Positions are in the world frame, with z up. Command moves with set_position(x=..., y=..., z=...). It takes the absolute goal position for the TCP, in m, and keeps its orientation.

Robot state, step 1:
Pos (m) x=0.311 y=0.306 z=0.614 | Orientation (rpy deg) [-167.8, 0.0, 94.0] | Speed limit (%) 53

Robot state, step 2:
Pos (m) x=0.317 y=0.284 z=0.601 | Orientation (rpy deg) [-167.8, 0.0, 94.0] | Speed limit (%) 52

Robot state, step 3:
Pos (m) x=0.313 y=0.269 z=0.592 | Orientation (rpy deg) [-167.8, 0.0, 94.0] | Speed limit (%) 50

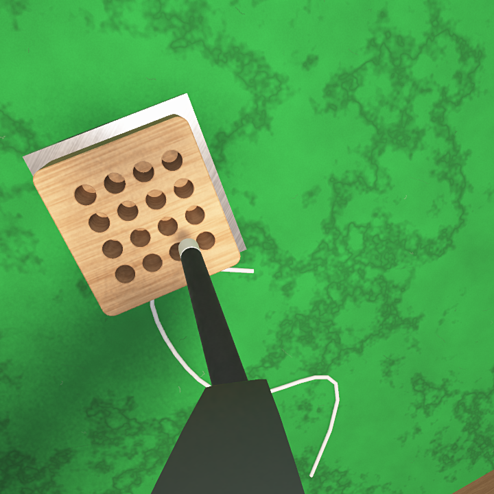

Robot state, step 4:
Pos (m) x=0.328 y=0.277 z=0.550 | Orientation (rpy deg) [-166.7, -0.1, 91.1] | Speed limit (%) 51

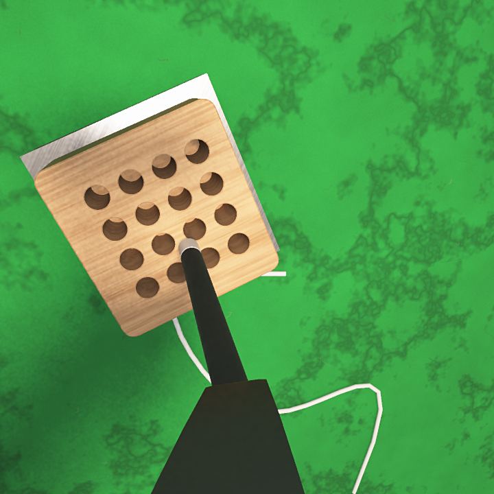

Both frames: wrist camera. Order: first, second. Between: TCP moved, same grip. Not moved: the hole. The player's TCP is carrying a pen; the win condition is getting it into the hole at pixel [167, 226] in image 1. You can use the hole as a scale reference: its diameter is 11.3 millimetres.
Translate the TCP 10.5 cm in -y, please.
set_position(x=0.328, y=0.172, z=0.550)
